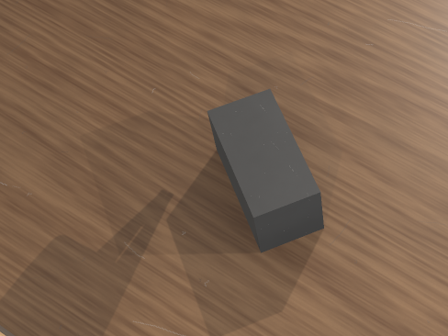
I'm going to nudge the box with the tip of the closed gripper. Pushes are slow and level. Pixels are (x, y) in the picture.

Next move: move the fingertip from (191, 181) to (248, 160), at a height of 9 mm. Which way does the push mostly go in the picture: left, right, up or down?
right

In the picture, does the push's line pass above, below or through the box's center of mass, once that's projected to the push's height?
Above it

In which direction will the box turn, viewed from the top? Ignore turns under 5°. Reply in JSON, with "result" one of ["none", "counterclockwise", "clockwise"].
{"result": "clockwise"}
